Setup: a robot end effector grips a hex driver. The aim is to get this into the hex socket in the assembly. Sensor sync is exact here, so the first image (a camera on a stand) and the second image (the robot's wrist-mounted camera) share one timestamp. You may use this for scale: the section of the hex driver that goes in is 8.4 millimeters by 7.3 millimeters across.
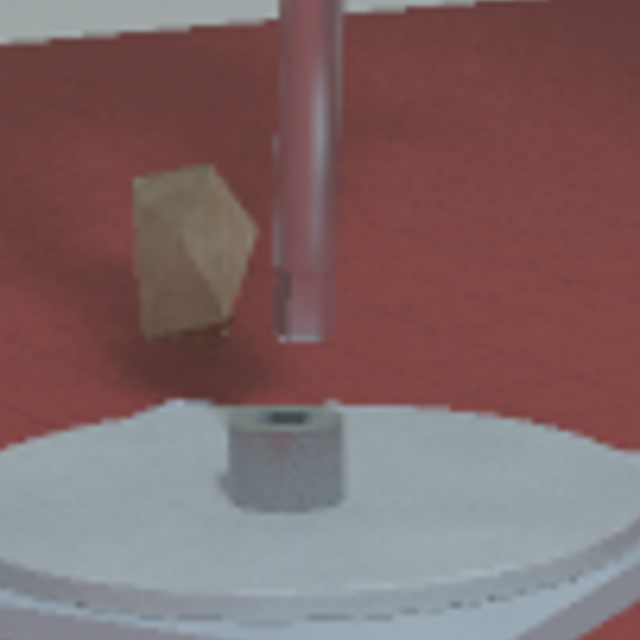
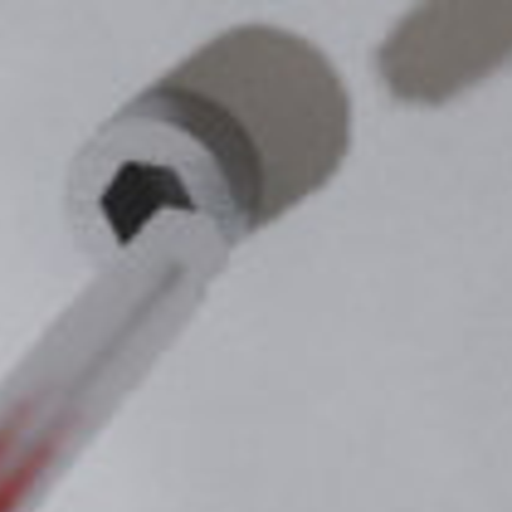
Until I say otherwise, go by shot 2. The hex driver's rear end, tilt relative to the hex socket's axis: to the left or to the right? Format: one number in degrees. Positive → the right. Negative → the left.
-4
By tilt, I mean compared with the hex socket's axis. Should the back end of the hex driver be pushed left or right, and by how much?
Right, 4°
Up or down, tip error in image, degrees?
Up 5°
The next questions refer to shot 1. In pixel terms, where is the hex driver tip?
(304, 335)
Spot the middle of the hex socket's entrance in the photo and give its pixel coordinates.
(285, 417)
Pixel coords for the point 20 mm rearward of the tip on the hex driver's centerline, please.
(307, 192)
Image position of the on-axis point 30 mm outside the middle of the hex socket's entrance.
(279, 197)
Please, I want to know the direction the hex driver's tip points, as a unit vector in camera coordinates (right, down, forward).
[-0.02, 0.95, 0.31]
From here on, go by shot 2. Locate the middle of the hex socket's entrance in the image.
(148, 209)
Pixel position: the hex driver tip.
(186, 248)
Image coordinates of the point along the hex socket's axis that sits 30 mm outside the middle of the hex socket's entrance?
(53, 310)
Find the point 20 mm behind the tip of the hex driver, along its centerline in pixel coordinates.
(110, 337)
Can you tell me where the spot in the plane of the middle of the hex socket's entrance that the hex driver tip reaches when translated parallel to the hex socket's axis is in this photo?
(215, 216)
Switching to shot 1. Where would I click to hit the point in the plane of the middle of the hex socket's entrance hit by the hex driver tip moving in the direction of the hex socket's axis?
(305, 407)
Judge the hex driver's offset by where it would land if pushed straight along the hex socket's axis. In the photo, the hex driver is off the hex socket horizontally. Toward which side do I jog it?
The left side
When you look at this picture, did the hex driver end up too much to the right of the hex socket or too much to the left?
right
